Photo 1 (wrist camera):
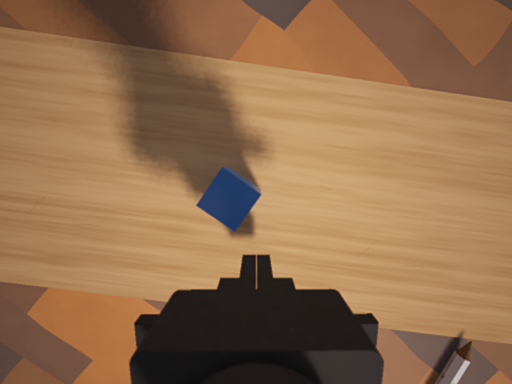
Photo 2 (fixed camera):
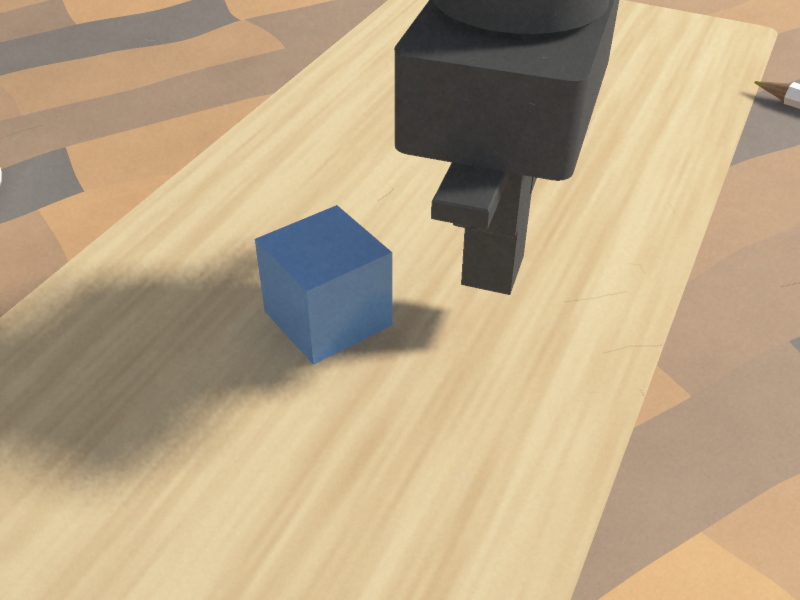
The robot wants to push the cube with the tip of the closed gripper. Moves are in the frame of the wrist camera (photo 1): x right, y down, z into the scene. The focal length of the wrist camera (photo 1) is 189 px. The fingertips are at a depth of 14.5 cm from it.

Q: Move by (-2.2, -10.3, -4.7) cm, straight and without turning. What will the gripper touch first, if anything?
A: The cube

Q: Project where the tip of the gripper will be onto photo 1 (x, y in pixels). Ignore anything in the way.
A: (213, 98)

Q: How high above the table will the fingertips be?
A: 5.2 cm

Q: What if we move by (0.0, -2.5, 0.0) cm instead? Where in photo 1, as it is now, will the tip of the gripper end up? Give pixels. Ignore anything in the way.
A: (256, 232)

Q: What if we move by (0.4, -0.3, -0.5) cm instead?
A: (261, 262)
